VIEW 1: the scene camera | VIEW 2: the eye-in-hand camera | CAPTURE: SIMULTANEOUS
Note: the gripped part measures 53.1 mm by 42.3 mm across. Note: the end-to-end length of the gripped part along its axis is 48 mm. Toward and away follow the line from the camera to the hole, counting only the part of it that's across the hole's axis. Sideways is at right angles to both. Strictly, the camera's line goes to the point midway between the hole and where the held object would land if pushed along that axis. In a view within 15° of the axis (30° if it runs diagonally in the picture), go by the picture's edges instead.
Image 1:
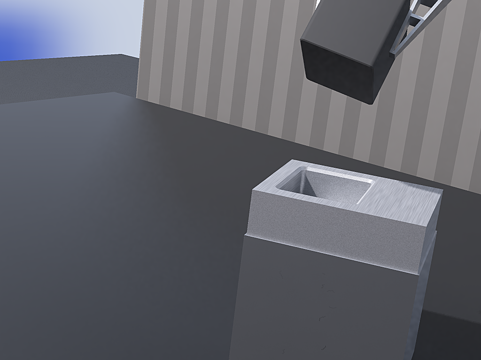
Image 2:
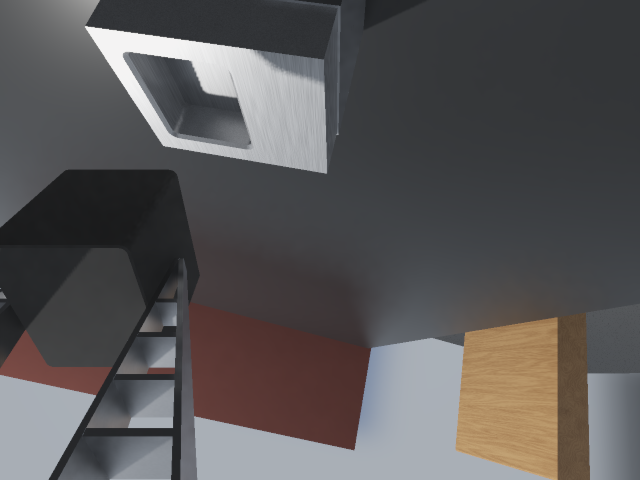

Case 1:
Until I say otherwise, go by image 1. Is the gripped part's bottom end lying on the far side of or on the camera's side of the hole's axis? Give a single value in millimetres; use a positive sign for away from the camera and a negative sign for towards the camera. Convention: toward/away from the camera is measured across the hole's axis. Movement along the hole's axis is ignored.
+1

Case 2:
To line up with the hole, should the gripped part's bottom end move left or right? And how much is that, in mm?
Right, 3 mm

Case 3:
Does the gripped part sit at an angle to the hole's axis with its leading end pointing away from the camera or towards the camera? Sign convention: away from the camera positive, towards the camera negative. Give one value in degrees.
-30

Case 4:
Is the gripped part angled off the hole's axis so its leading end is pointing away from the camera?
No

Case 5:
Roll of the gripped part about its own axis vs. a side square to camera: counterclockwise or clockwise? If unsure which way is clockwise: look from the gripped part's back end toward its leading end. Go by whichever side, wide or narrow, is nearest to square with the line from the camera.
Clockwise

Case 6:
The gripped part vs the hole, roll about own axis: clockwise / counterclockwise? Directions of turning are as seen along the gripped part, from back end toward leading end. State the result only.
Counterclockwise

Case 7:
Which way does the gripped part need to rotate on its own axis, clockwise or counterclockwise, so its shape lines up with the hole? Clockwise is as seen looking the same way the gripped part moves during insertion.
Clockwise

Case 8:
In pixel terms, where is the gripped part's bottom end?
[337, 73]

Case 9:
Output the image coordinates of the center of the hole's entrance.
[327, 184]

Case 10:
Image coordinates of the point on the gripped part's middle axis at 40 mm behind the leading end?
[368, 13]

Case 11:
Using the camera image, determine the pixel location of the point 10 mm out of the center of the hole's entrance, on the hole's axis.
[329, 167]

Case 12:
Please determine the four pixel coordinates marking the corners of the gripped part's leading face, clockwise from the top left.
[300, 39], [372, 67], [371, 105], [306, 79]

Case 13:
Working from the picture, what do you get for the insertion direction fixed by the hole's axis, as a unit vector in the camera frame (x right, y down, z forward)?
[-0.11, 0.95, 0.28]

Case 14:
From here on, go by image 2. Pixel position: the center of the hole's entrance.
[195, 106]

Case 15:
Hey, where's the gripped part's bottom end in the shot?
[137, 228]

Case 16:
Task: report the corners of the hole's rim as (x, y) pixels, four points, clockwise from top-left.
[124, 54], [225, 68], [251, 148], [172, 135]

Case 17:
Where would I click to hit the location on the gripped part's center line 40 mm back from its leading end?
[93, 297]

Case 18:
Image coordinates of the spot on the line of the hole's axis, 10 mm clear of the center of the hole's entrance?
[188, 124]

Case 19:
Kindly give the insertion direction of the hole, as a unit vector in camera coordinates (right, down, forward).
[0.21, -0.91, 0.36]

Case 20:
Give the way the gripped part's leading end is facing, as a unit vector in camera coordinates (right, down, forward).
[0.00, -0.58, 0.81]

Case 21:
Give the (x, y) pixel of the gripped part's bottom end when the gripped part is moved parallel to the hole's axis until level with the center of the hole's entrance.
[188, 106]

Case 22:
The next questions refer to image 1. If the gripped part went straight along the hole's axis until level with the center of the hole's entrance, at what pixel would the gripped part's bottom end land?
[321, 183]

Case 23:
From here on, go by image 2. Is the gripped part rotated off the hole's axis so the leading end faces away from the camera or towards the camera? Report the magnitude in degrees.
Away, 34°

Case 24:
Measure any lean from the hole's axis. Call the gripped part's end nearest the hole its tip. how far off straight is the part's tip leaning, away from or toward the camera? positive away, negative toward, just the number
+34°
